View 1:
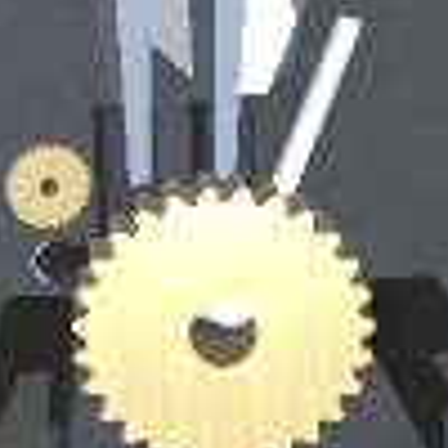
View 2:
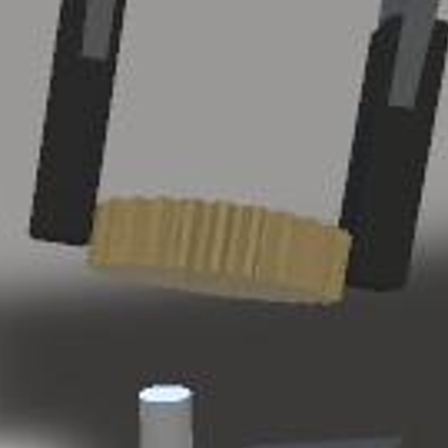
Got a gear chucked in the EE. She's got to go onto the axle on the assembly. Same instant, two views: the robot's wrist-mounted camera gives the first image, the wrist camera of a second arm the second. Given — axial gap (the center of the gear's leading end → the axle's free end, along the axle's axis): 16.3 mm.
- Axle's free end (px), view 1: (231, 298)
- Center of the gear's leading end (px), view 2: (210, 284)
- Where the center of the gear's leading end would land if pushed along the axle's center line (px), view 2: (213, 390)
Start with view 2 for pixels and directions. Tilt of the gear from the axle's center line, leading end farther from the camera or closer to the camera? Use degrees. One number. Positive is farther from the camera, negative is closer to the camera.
-17
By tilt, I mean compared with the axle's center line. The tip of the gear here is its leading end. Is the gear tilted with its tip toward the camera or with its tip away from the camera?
It's tilted 17° with its tip toward the camera.
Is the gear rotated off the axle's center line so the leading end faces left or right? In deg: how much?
Left, 11 degrees
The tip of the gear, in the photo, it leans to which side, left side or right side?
left
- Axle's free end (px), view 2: (164, 393)
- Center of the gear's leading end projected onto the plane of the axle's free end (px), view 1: (182, 300)
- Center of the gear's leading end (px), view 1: (216, 309)
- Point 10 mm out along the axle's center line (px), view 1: (255, 303)
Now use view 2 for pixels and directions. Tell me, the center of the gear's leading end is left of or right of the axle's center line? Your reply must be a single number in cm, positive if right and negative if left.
0.73
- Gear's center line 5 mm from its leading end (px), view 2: (216, 249)
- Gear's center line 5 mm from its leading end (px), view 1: (220, 323)
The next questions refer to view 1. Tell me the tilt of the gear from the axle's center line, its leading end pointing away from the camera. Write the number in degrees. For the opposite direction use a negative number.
8
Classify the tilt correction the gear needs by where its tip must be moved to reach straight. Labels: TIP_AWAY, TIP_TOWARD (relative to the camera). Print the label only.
TIP_TOWARD
